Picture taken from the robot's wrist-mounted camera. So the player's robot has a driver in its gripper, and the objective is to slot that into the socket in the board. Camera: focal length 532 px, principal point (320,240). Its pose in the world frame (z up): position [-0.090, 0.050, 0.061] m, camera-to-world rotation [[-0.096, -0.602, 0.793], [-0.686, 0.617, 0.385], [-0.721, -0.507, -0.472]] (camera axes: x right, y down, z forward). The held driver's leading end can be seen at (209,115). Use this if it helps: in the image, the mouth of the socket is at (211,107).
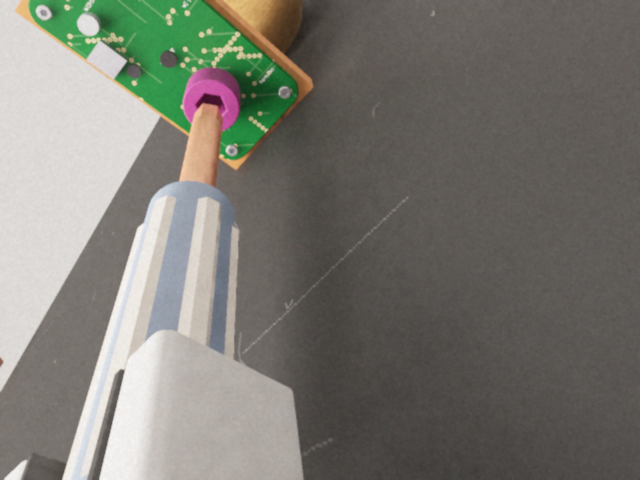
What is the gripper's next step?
It's lined up and straight, so guide it straight in.
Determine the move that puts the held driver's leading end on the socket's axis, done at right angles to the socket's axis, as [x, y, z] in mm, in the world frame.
[0.0, 0.0, -0.4]
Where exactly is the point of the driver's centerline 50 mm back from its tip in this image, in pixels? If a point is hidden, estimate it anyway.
(195,198)
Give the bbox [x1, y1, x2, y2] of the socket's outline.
[196, 94, 225, 120]
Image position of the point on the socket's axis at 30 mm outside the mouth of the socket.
(204,148)
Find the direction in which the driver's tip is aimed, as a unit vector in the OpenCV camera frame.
[-0.10, -0.60, 0.79]
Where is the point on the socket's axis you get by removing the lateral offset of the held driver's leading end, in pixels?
(210,116)
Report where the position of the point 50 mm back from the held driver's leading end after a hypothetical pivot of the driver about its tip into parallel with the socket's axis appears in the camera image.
(195,198)
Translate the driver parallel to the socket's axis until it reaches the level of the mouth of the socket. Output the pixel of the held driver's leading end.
(210,106)
